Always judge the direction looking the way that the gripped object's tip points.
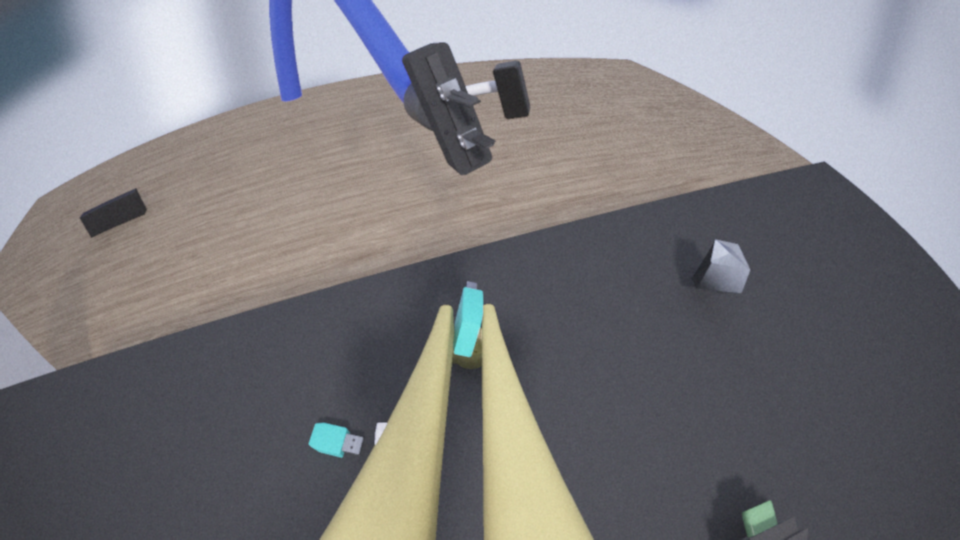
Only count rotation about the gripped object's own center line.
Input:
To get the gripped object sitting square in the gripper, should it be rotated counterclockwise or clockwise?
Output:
Counterclockwise
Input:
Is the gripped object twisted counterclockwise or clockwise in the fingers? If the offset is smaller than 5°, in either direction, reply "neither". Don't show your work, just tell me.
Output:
Clockwise
